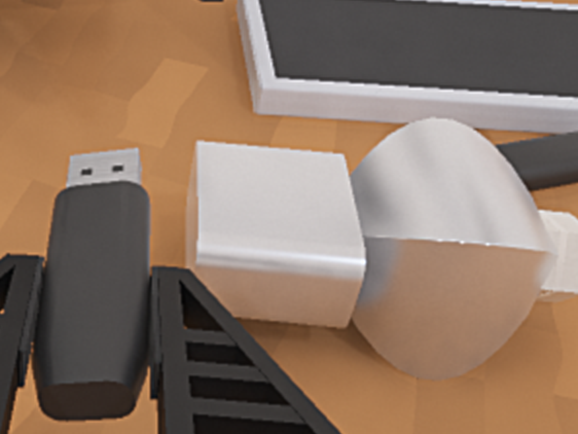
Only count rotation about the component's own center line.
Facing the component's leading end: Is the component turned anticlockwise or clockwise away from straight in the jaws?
Clockwise
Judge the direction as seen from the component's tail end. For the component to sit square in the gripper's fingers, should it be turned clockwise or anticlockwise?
Clockwise
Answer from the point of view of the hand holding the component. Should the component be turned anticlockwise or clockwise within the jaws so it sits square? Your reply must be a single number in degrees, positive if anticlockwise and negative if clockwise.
-13
